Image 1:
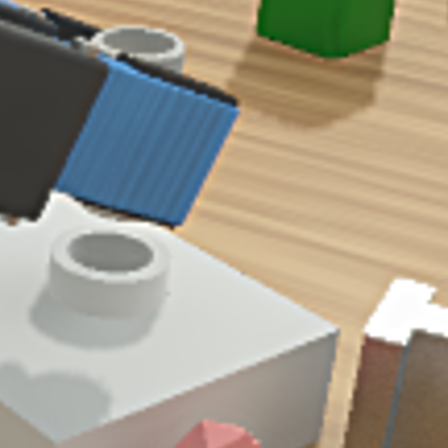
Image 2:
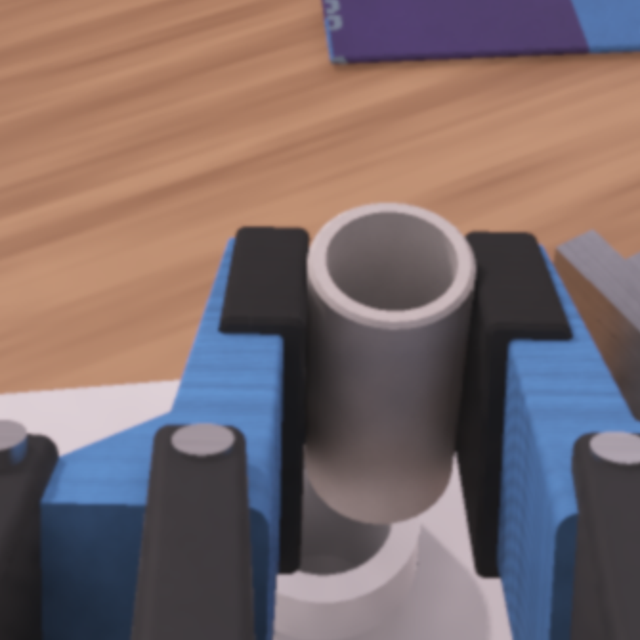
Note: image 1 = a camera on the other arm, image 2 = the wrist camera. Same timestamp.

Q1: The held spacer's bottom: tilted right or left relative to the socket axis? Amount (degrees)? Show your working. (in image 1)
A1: Bottom at (122, 201)
30 mm back along its center line: (137, 50)
If it were straight, that would be at (138, 50)
The difference has a component of 0.5 px left
At about 5.76 px/mm, that's 0.5 / 5.76 = 0.1 mm
Its back end leans asin(0.1 / 30) = 0° that way
So: 0 degrees

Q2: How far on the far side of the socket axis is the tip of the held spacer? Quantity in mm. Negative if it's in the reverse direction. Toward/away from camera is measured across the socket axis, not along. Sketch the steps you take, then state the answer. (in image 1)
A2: Image 1: bottom at (122, 201), socket at (110, 252)
Image 2: bottom at (379, 457), socket at (323, 510)
Let g be the gap along the axis, d the offset away from image 1's camera, and s the offset to the right in image 1
s ≈ 1.3 mm
In image 1 it looks 9.6 mm out along the axis: 0.88 g + 0.47 d = 9.6
In image 2 it looks 6.0 mm across the axis (right is positive): -0.8 d + 0.59 s = 6.0
Solving: g = 14.4 mm, d = -6.5 mm
So: -6.5

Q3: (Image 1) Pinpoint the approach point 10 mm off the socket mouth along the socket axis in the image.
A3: (115, 206)

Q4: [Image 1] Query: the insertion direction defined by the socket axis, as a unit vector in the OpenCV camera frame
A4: [-0.02, 0.88, 0.47]

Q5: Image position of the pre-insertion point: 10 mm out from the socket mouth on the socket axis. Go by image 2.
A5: (325, 458)

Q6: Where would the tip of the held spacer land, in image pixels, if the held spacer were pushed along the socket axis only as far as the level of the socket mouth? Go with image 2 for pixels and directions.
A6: (373, 532)

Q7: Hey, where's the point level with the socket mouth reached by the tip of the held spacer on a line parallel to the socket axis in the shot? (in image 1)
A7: (115, 268)
